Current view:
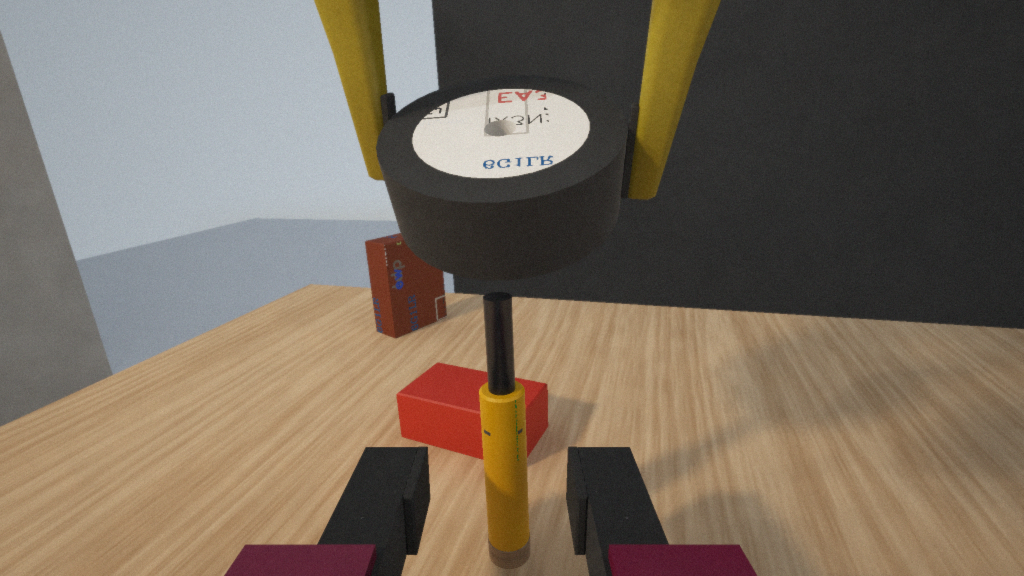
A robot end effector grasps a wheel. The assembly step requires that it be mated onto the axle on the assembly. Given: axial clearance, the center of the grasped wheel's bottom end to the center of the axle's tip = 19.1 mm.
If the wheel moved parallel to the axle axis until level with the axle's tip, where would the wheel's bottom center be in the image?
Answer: (511, 281)
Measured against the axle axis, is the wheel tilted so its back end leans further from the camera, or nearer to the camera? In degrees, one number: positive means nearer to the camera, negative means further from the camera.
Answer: 28
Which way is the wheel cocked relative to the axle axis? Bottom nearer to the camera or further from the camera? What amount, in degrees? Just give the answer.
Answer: further, 28 degrees
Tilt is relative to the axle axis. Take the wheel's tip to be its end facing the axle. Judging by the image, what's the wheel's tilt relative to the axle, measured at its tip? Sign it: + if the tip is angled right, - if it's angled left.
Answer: 3°
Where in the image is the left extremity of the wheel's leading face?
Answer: (400, 214)
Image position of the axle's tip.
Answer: (497, 296)
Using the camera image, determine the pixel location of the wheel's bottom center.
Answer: (508, 205)
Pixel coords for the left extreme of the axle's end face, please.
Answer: (482, 297)
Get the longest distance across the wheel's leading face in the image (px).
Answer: 220 px
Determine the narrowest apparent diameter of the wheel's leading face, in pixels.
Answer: 133 px
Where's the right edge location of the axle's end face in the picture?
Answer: (511, 295)
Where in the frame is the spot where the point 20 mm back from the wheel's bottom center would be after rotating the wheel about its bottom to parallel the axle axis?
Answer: (504, 117)
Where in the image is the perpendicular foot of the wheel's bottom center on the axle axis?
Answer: (493, 214)
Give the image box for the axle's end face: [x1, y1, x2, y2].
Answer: [482, 291, 511, 301]
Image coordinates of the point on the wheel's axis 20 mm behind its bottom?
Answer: (500, 128)
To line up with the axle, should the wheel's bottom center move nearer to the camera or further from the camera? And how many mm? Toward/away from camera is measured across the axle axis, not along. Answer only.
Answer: nearer, 11.5 mm
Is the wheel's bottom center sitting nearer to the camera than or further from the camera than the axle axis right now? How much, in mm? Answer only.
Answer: further, 11.5 mm
